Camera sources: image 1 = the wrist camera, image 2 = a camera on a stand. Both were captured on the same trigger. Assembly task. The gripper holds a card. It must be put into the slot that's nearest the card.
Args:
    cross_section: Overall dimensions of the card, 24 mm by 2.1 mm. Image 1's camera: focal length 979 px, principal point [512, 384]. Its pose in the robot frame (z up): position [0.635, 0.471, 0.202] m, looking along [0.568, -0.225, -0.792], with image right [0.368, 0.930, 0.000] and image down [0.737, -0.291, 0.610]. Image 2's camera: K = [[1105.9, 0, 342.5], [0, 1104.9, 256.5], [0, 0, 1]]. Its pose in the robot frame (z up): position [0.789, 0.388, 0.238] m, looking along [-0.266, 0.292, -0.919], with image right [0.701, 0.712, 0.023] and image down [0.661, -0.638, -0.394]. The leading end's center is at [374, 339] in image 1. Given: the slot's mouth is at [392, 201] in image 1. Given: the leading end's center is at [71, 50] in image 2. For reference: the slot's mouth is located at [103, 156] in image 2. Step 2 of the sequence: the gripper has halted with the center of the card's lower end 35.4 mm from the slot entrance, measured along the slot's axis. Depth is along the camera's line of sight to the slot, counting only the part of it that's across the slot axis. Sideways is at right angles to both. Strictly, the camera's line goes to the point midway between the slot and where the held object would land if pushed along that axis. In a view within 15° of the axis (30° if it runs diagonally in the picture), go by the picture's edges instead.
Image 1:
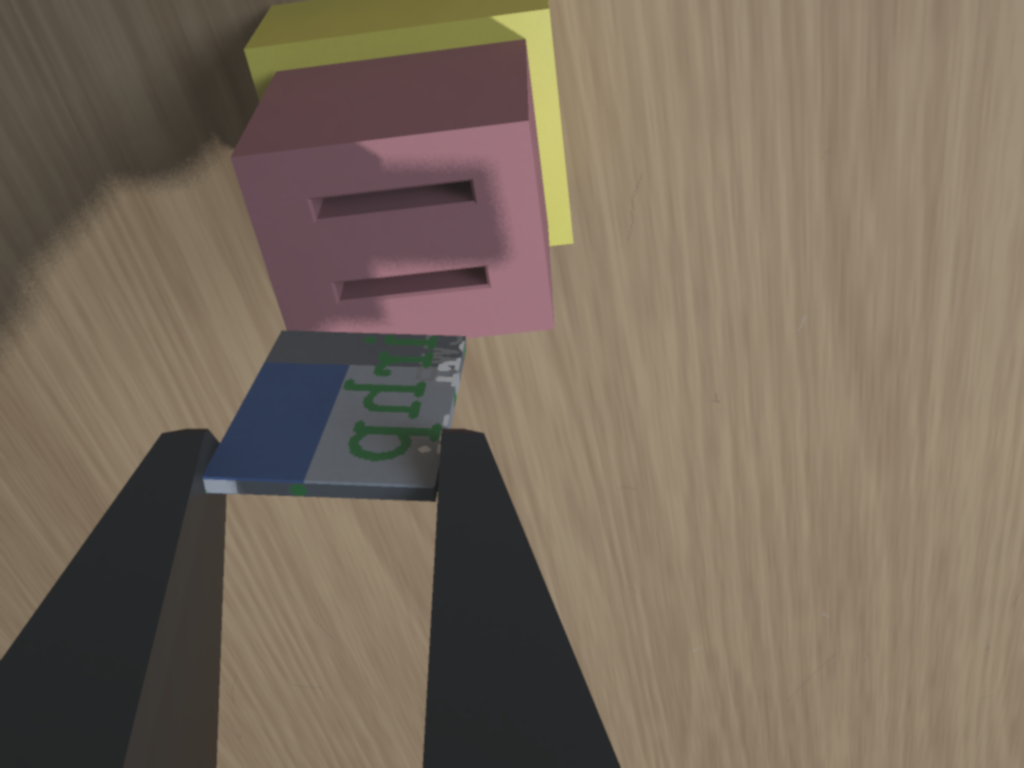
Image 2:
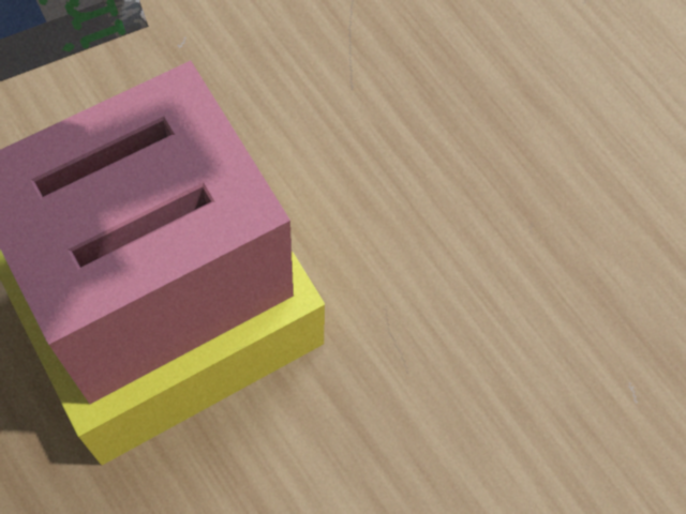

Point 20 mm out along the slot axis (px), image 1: [378, 267]
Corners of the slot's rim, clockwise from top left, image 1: [310, 200], [470, 181], [473, 202], [316, 220]
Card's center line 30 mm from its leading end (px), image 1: [322, 478]
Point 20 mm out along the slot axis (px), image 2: [81, 98]
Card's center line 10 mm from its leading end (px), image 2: [50, 6]
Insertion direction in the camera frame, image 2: [-0.02, 0.39, 0.92]
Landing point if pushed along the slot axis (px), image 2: [111, 162]
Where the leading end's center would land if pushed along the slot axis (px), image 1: [399, 211]

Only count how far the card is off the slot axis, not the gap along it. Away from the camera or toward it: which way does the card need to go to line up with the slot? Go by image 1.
toward

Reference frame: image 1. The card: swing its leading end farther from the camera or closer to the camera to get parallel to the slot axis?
Closer

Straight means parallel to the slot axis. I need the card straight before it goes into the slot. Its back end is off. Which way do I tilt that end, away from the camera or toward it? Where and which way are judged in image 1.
Away from the camera.

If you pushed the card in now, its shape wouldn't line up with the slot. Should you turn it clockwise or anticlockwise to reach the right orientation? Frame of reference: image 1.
Turn it anticlockwise.

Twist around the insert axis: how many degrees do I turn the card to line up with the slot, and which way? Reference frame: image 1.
7°, counterclockwise

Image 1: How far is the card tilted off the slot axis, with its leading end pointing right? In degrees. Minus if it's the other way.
5
